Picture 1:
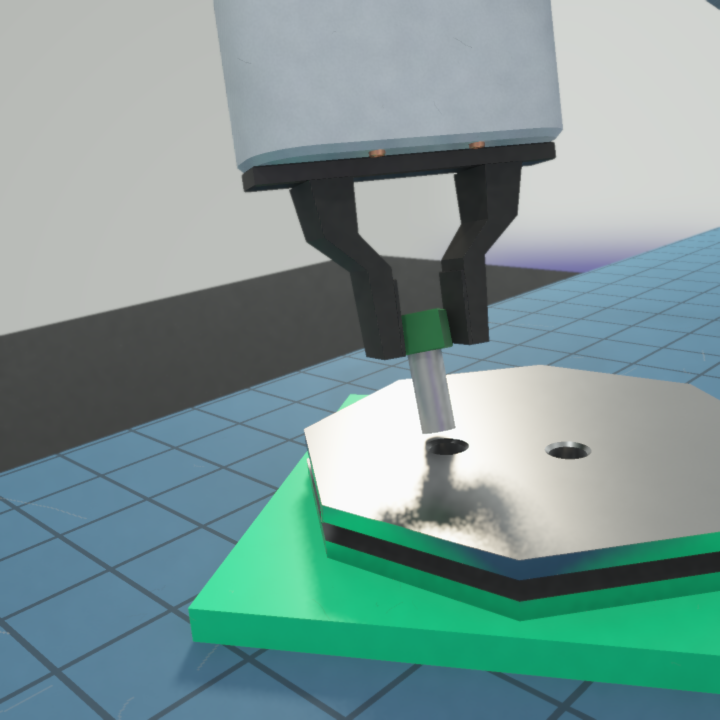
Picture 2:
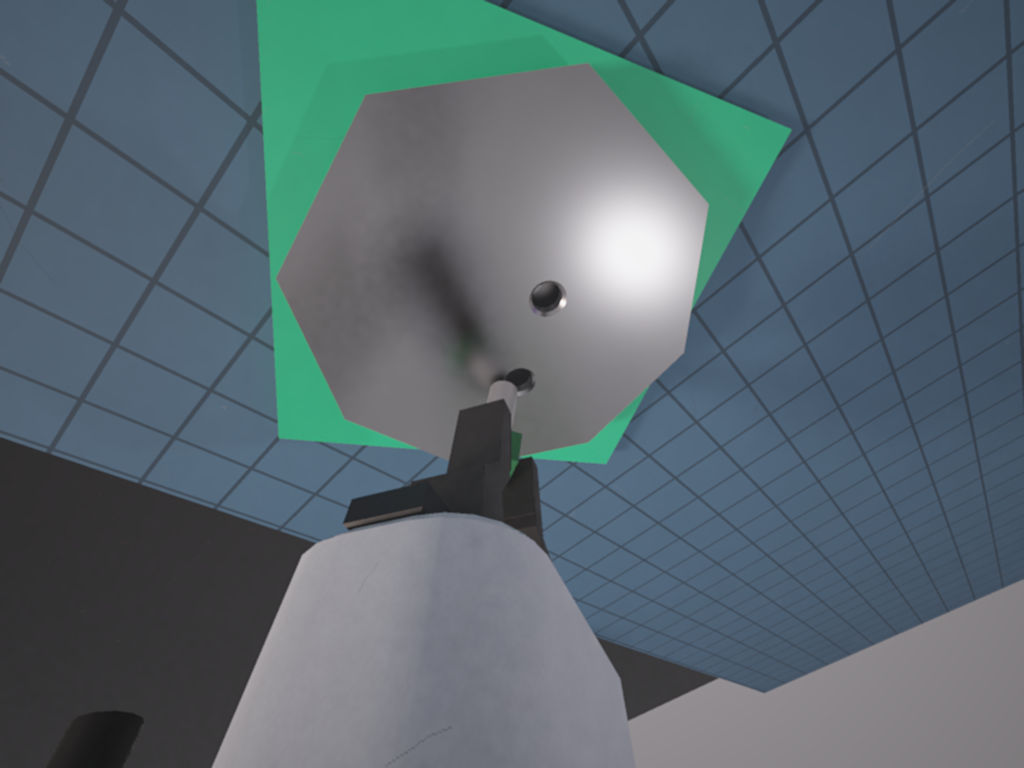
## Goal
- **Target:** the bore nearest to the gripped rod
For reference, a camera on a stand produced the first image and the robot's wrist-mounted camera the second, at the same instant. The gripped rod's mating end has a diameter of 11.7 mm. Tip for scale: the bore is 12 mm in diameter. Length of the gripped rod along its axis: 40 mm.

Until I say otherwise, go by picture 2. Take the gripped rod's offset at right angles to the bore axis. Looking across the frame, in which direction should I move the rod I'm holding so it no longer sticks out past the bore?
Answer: To the right.

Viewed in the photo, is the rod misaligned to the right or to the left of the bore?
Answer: Left

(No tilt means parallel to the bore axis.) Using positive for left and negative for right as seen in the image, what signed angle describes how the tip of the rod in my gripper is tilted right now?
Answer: -18°

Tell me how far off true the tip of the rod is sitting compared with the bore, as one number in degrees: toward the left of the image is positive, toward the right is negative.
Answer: -18°
